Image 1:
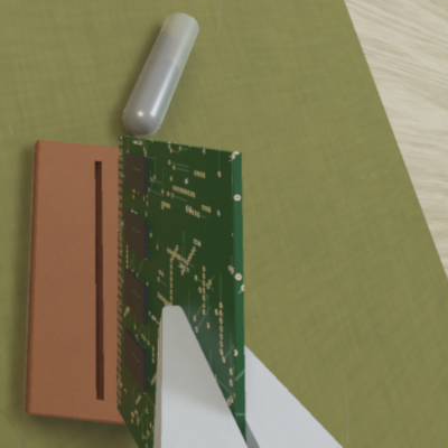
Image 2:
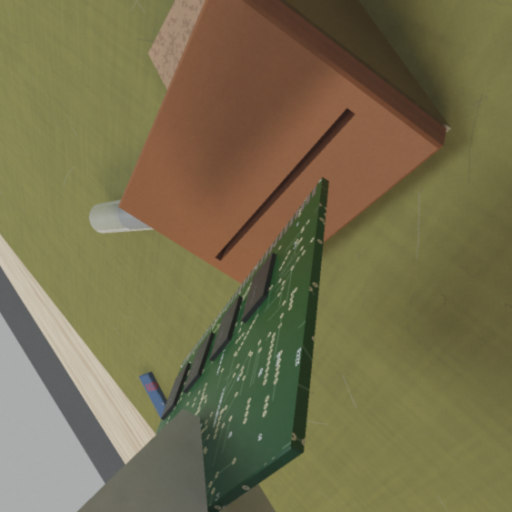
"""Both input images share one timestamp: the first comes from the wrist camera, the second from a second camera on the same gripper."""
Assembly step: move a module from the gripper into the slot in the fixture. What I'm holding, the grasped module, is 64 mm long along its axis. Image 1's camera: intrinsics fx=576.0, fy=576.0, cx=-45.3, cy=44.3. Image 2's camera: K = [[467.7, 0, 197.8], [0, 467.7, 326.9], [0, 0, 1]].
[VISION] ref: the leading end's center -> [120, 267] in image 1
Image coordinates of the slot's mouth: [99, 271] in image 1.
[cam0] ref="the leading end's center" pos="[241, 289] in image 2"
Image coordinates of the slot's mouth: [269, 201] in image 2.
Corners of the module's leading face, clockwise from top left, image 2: [318, 181], [325, 185], [189, 361], [184, 359]
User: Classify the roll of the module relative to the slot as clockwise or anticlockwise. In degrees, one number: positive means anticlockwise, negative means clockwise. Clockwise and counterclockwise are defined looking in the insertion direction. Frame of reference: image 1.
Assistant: 3
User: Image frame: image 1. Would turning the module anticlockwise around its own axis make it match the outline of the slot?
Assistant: No
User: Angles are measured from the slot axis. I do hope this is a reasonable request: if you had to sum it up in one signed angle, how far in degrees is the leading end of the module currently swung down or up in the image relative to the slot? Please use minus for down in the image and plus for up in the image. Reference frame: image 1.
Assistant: +17°
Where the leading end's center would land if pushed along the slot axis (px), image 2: [277, 205]
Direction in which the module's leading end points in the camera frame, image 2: [0.24, -0.66, 0.71]
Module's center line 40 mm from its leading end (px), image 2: [204, 416]
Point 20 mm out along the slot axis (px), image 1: [117, 268]
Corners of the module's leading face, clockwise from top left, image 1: [118, 140], [124, 140], [122, 401], [116, 401]
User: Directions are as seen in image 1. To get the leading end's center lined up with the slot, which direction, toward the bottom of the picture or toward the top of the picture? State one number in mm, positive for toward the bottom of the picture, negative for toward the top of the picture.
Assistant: -0.2
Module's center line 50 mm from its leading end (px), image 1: [201, 344]
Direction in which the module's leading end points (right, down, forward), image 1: [0.00, 0.11, 0.99]
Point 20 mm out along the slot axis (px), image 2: [246, 252]
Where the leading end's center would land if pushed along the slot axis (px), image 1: [91, 272]
